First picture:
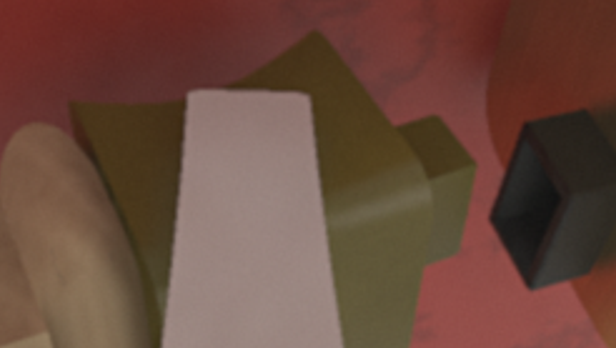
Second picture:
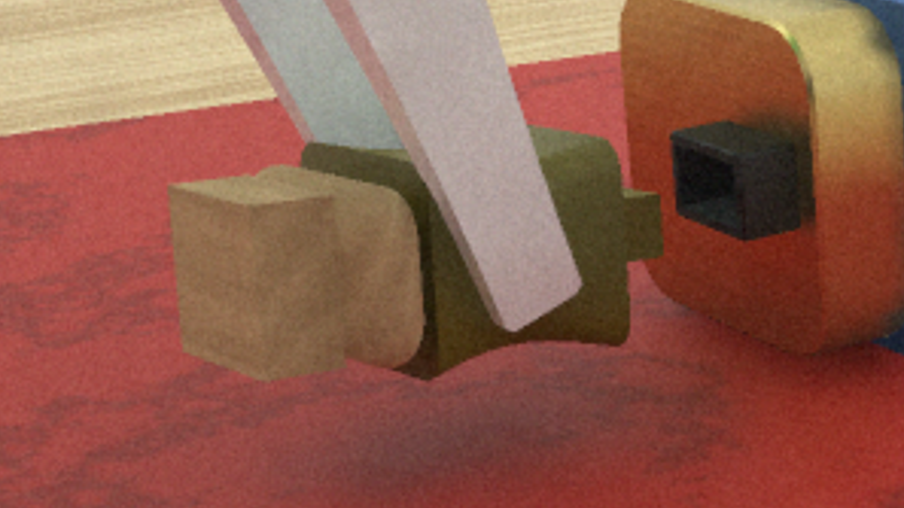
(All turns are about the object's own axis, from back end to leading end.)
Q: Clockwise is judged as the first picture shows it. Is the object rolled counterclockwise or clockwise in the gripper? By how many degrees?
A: counterclockwise, 4 degrees
